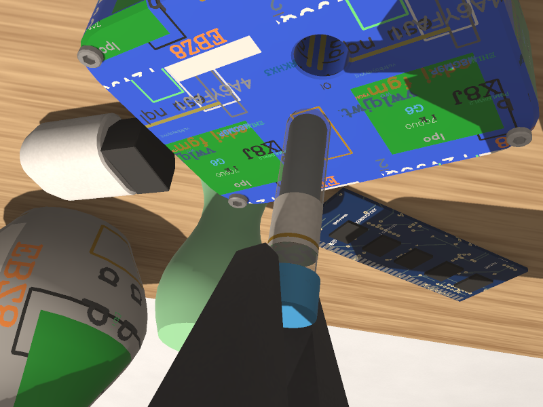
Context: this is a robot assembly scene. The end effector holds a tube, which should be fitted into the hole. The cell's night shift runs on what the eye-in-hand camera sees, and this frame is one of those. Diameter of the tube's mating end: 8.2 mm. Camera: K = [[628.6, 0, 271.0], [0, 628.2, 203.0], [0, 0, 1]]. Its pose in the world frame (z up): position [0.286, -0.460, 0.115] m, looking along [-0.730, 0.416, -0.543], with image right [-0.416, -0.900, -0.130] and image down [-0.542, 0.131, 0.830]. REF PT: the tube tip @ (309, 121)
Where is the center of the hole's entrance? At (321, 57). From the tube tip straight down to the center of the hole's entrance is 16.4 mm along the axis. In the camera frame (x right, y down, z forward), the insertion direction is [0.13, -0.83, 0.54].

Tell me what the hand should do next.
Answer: It's lined up and straight, so push it straight in.

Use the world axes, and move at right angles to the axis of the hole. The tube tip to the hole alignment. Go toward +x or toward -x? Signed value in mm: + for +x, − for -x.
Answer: 0.0

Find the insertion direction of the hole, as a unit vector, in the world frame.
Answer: [0.00, 0.00, -1.00]

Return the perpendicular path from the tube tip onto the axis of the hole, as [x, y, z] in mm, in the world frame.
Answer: [0.0, -0.9, 0.0]
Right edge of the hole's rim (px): (349, 61)
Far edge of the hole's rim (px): (318, 77)
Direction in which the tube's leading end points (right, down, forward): [0.13, -0.83, 0.54]
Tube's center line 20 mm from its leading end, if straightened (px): (297, 212)
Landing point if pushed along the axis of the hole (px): (317, 58)
